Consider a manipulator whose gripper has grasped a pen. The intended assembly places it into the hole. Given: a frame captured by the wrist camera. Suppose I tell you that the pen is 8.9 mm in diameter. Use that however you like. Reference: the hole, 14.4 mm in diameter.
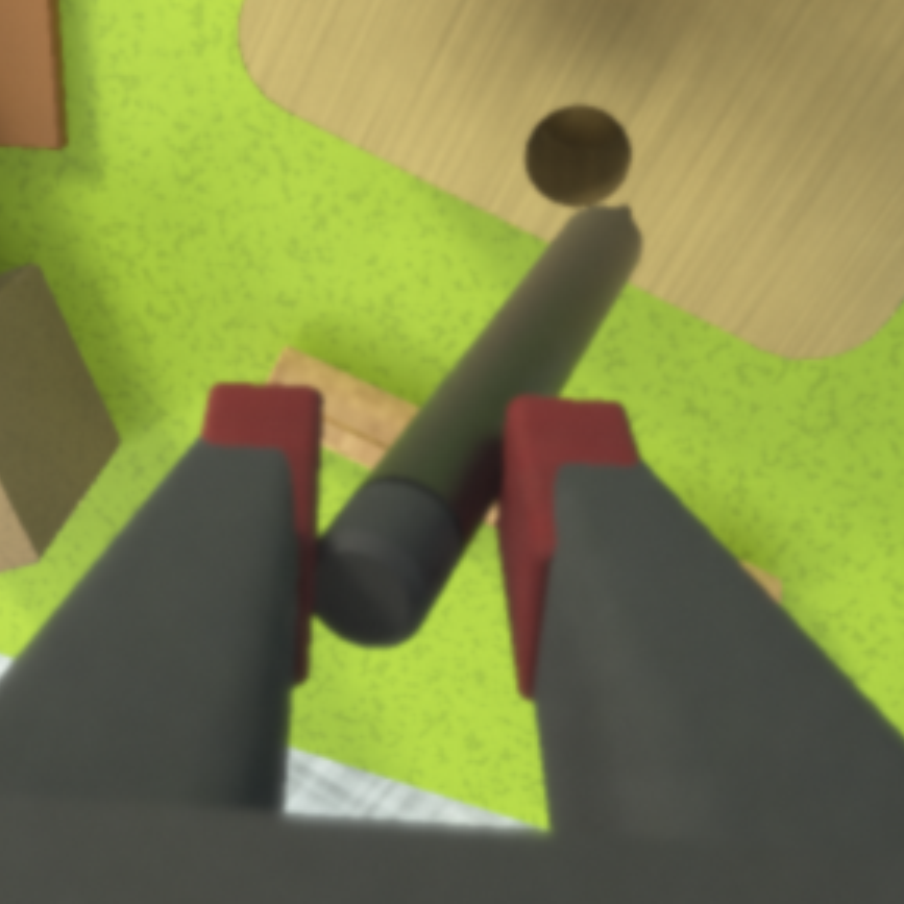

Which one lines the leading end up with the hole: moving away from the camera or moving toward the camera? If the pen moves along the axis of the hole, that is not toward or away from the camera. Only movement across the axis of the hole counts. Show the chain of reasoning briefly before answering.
Leading end at (626,208), hole at (577,156)
Gap along the axis ≈ 30.1 mm
Pushed straight in, it lands at (628,140)
Its miss has a component of 19.1 px toward the camera
Scale that way ≈ 7.25 px/mm
Offset = 19.1 / 7.25 = 2.6 mm
So: away

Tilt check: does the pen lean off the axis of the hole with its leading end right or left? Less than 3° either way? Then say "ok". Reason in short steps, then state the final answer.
Leading end at (626,208)
50 mm back along its center line: (517,366)
If it were straight, that would be at (621,384)
The difference has a component of 104.9 px left
At about 11.73 px/mm, that's 104.9 / 11.73 = 8.9 mm
Its rear end leans asin(8.9 / 50) = 10° that way, so its leading end points right
So: right

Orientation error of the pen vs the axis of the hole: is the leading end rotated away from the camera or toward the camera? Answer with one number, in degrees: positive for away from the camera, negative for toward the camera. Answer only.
1
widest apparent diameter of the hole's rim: 108 px
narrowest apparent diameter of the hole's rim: 101 px
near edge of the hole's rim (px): (581,104)
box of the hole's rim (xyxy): [524, 105, 631, 207]
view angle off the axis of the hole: 16°
